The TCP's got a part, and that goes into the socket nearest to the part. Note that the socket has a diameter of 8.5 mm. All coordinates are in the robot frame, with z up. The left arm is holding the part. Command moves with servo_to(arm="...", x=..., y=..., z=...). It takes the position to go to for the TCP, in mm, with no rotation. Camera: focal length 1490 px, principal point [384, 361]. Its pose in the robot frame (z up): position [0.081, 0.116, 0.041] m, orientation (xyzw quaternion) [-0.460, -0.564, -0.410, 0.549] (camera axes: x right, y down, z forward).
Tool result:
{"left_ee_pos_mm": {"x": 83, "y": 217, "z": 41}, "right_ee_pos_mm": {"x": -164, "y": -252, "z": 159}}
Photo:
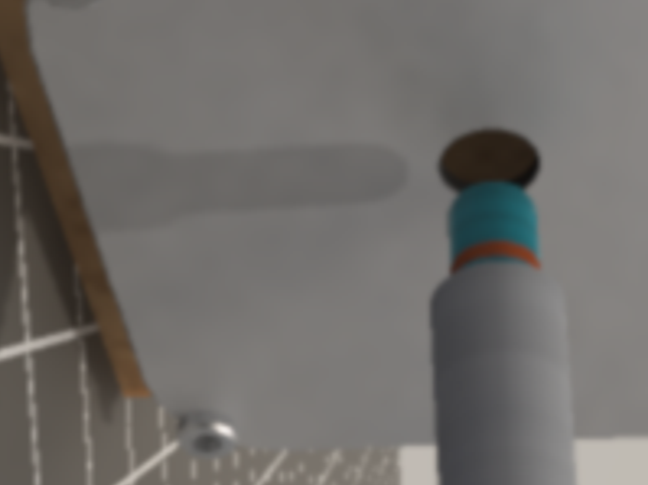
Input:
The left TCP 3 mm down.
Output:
servo_to(arm="left", x=83, y=217, z=38)
